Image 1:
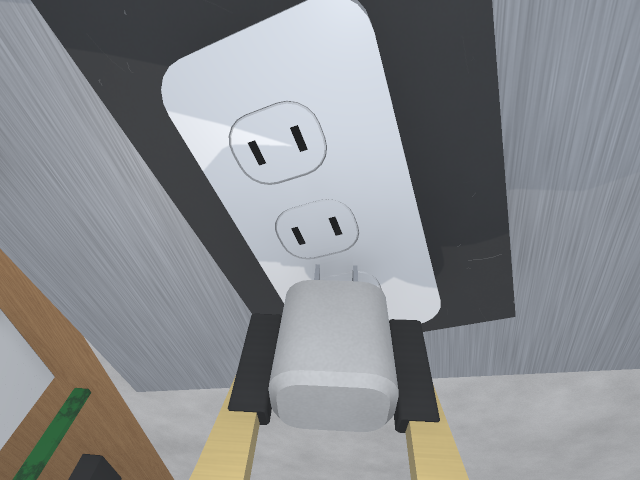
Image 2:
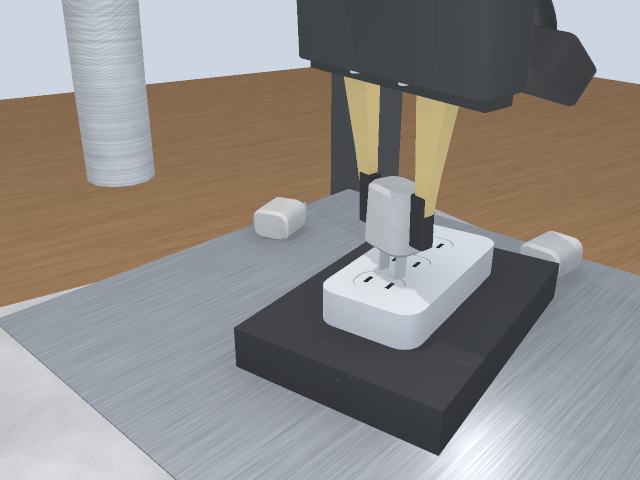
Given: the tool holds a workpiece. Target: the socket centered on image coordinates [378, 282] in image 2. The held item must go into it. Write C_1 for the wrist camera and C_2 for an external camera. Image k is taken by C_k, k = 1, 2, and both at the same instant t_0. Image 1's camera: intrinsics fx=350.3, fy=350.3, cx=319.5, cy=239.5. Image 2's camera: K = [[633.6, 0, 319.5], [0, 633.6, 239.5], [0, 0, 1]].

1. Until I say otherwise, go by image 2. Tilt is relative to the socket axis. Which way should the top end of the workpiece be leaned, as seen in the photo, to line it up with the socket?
Left

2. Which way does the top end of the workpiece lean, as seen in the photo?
Right

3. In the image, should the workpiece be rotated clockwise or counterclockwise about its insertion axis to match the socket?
counterclockwise

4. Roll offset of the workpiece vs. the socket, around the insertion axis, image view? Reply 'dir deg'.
cw 20

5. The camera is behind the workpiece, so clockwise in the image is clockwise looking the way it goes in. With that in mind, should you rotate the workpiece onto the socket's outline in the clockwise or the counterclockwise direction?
Rotate it in the counterclockwise direction.

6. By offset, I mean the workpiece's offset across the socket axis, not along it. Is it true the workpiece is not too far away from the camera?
No

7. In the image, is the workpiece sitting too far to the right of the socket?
Yes

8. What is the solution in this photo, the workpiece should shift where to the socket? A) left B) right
A

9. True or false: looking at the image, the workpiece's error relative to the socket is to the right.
True
